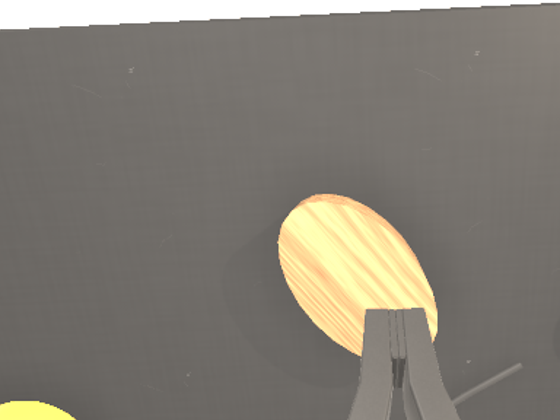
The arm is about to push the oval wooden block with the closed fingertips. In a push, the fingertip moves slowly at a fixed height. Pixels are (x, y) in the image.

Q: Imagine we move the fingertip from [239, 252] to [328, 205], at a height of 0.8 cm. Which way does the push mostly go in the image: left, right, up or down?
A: right

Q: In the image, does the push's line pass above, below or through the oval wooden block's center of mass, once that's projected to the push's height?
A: Above it

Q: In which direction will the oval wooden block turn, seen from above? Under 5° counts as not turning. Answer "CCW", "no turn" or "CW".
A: CW
